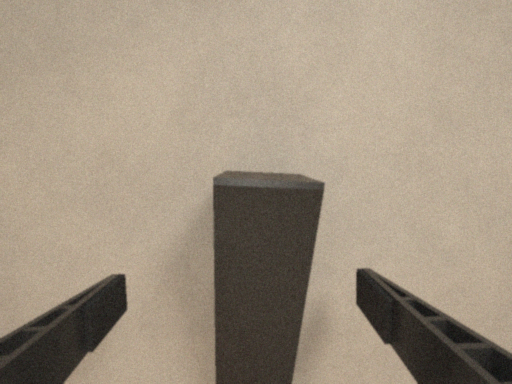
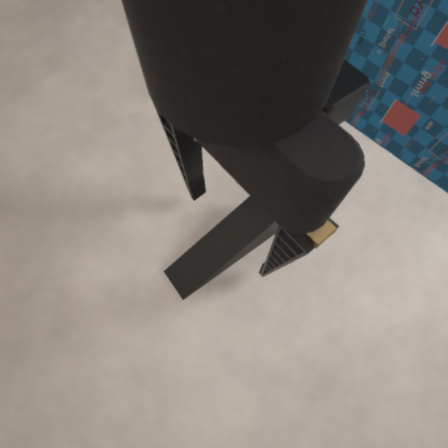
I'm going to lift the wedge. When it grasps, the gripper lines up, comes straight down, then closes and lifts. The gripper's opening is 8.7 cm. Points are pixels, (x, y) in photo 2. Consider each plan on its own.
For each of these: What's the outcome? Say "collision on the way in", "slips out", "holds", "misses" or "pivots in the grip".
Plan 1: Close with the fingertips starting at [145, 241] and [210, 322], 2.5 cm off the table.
misses
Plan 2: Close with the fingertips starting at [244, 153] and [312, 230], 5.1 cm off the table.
misses
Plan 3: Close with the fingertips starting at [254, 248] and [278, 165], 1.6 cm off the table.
collision on the way in
